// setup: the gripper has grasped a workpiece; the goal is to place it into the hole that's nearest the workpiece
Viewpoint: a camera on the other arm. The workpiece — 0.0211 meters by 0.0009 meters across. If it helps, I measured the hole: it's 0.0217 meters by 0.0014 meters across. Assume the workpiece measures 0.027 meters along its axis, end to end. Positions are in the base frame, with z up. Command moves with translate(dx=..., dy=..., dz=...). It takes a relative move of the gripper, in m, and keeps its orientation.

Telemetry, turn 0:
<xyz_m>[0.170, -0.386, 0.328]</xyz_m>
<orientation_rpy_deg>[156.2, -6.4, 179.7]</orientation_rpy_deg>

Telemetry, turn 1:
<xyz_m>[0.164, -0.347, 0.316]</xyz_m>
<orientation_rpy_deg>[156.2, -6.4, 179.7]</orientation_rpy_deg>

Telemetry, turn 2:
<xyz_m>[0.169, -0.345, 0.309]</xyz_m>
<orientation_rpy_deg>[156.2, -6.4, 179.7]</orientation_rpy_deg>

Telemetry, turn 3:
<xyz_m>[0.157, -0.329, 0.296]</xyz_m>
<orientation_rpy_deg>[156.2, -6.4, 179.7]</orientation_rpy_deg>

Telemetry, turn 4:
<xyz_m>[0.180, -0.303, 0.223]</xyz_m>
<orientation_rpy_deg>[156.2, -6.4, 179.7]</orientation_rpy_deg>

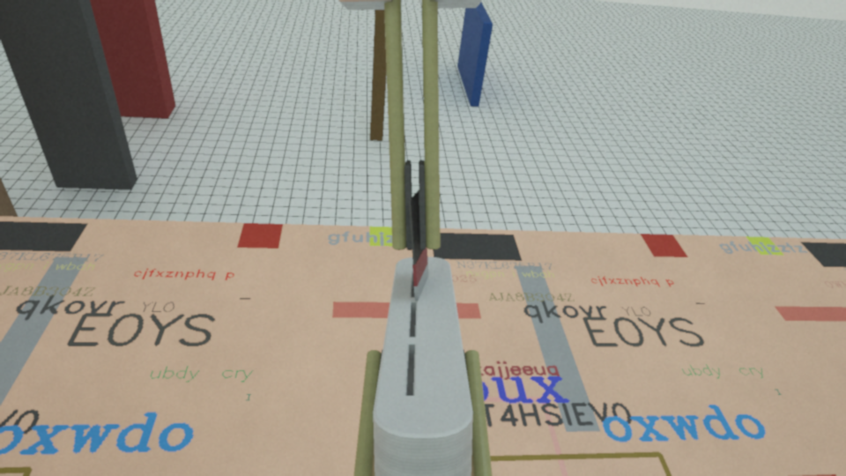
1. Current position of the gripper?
[0.180, -0.303, 0.223]

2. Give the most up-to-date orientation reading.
[156.2, -6.4, 179.7]

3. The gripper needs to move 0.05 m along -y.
translate(dx=0.000, dy=-0.050, dz=0.000)

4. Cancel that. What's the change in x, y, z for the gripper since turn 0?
[0.010, 0.083, -0.105]
